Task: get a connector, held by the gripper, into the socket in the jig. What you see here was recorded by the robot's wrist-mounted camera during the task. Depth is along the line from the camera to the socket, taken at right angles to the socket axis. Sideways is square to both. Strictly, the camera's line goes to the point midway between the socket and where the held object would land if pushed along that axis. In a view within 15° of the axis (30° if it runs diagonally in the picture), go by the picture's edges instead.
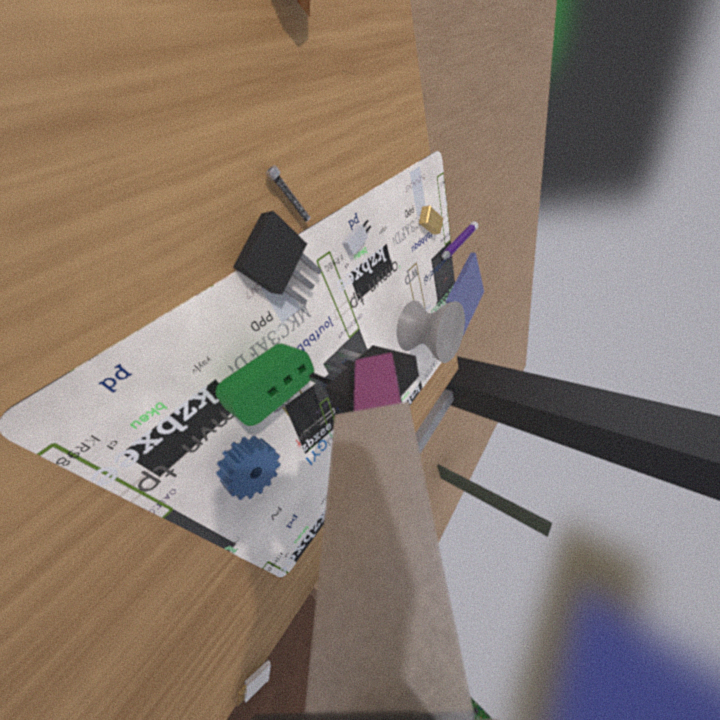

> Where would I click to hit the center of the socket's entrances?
(288, 380)

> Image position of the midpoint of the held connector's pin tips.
(326, 364)

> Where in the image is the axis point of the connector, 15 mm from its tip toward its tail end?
(344, 370)

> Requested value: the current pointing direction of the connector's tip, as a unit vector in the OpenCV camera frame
[-0.73, -0.23, 0.64]

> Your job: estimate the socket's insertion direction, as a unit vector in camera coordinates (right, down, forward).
[-0.73, -0.23, 0.64]

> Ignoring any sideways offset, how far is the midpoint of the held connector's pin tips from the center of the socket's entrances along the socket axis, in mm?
27.6 mm

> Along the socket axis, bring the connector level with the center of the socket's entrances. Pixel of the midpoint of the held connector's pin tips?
(298, 353)

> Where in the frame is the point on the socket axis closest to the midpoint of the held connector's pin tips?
(315, 393)

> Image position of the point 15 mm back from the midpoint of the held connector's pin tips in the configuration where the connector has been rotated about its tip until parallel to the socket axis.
(344, 370)

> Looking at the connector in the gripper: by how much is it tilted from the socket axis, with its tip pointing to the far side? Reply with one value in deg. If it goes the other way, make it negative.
0
